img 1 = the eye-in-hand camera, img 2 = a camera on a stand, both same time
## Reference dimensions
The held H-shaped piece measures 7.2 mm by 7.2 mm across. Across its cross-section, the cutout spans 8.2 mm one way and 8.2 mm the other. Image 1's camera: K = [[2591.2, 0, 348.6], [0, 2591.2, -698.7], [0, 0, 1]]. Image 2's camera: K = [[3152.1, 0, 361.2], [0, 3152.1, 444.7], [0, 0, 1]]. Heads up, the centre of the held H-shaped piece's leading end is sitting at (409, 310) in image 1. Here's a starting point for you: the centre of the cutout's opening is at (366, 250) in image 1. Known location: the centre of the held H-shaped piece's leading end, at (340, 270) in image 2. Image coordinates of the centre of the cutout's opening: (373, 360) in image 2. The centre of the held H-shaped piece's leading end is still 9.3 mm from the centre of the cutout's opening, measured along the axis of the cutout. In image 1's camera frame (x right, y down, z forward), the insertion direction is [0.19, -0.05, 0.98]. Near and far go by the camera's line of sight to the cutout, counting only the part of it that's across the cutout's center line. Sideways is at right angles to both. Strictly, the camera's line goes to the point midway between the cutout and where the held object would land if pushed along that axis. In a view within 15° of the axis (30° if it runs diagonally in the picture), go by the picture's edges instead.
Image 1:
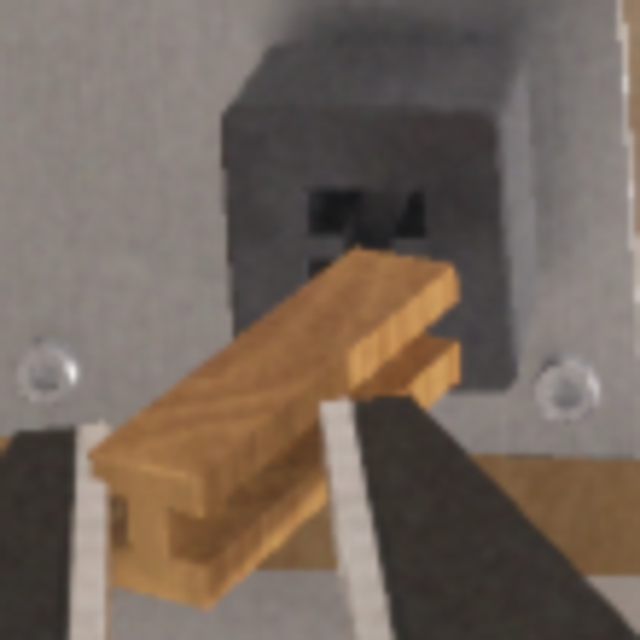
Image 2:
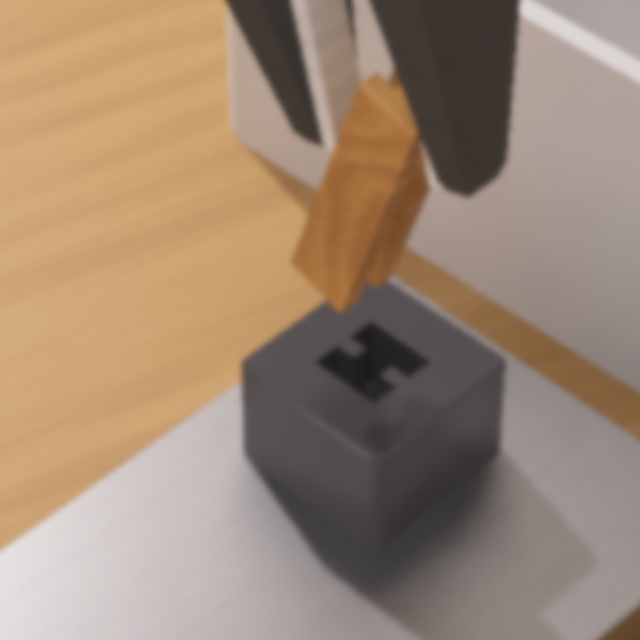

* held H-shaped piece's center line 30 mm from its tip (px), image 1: (147, 529)
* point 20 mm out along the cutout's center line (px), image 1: (304, 385)
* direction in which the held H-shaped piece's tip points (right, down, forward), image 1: [0.49, -0.05, 0.87]
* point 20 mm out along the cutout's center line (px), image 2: (375, 211)
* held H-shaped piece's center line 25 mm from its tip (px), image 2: (401, 123)
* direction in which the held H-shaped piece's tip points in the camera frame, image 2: [-0.23, 0.49, 0.84]
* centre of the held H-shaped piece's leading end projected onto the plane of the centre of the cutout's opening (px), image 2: (340, 338)
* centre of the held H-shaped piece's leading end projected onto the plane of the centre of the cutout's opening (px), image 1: (432, 251)

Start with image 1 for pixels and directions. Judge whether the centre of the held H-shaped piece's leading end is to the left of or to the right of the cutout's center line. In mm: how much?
right, 4.1 mm

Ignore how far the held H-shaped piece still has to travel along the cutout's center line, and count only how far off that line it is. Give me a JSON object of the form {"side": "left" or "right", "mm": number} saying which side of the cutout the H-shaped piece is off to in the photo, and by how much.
{"side": "right", "mm": 4.1}

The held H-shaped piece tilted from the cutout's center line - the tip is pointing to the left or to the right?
right

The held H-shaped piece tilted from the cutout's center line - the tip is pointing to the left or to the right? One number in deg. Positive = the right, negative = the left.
16.6

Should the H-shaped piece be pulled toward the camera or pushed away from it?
pushed

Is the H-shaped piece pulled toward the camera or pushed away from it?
pulled

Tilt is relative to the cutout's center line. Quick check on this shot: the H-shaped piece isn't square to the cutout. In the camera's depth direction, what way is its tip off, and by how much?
Toward the camera, 7.7°
